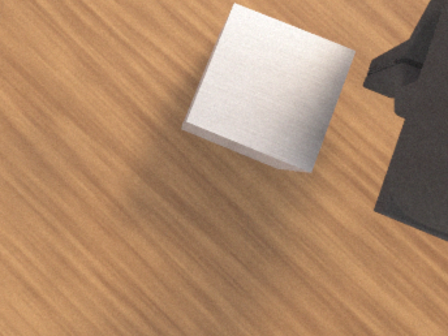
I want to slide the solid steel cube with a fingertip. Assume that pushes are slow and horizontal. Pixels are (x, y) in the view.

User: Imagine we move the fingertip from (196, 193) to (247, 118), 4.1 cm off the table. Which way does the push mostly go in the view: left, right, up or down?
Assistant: up

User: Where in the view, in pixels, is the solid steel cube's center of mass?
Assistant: (258, 94)

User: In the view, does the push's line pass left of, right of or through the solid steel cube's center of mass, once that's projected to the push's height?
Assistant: Through it

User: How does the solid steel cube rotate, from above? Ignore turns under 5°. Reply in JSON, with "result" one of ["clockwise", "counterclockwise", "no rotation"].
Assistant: {"result": "no rotation"}
